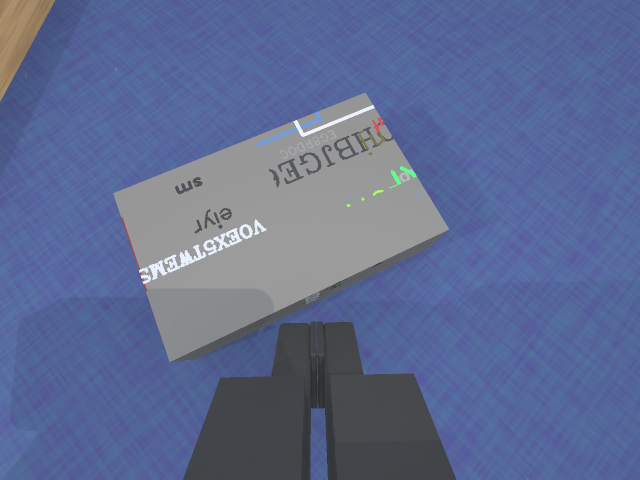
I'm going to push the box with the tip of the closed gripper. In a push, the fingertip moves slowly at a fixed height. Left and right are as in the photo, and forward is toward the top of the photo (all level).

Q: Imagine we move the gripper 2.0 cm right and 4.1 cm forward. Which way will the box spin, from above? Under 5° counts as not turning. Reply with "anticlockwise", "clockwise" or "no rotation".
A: anticlockwise
